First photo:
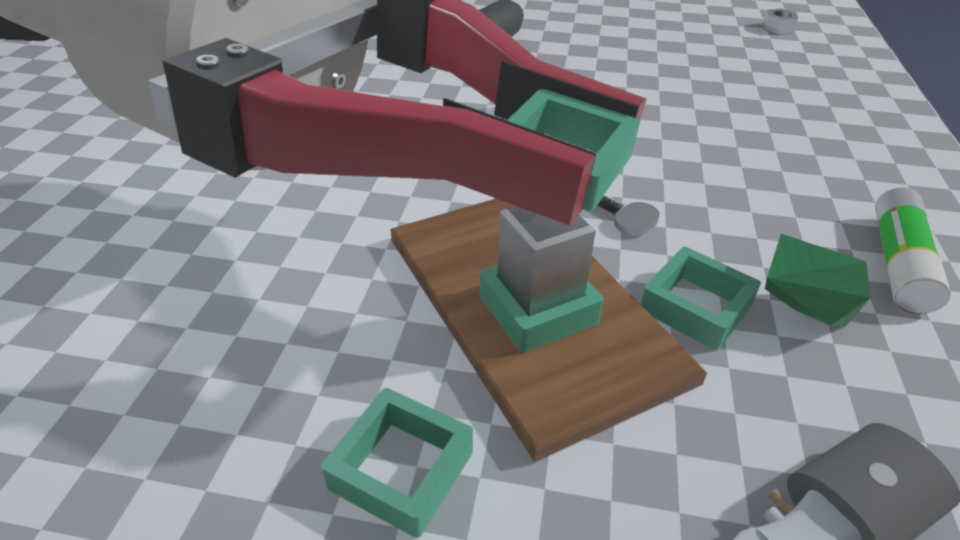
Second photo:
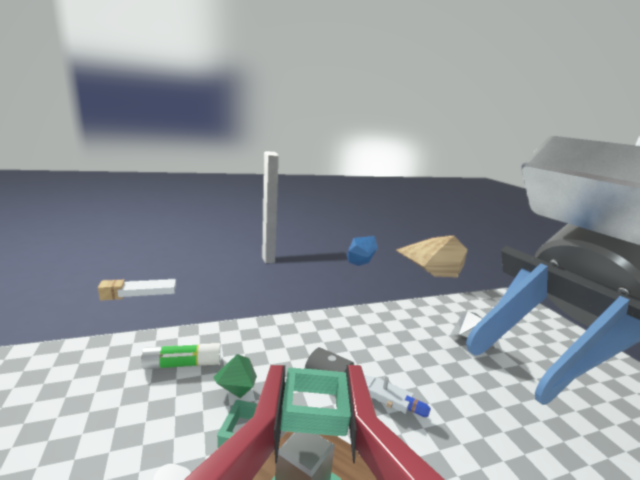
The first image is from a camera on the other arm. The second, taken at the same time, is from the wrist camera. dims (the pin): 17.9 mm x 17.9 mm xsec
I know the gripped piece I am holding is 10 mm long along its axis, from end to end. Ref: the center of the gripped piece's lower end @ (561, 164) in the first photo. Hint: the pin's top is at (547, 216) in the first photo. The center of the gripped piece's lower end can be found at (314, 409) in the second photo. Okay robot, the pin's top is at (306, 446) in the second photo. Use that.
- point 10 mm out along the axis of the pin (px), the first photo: (550, 184)
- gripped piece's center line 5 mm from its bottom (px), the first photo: (564, 146)
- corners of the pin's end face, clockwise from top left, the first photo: (506, 208), (557, 193), (589, 225), (537, 242)
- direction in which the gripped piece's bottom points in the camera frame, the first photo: [-0.04, 0.71, 0.71]
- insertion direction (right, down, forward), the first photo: [-0.01, 0.75, 0.66]
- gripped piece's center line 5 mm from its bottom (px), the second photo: (315, 399)
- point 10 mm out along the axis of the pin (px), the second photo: (307, 428)
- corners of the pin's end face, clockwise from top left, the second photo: (302, 425), (331, 443), (310, 470), (280, 449)
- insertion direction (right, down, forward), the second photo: [-0.08, 0.93, 0.35]
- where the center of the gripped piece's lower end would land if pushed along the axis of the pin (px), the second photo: (311, 440)
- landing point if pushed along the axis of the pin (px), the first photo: (554, 224)
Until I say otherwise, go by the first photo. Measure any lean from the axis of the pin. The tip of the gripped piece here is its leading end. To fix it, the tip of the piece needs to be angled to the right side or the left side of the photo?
It needs to be angled to the right side.
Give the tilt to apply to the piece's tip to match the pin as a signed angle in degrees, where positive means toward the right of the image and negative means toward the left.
+2°
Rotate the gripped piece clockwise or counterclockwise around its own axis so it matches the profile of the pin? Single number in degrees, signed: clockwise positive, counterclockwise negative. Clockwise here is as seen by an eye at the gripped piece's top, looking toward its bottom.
33
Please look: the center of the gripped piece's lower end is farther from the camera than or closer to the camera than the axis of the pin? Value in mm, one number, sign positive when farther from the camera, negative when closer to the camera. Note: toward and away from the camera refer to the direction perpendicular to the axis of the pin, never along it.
-3.0
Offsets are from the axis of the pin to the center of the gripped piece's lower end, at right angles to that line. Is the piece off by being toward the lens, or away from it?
Toward the lens, 3.0 mm.
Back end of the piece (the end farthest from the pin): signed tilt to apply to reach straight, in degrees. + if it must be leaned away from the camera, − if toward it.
3°
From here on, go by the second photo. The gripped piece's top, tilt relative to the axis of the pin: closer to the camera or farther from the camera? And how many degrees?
3° farther
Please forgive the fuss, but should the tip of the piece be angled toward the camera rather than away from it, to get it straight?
No
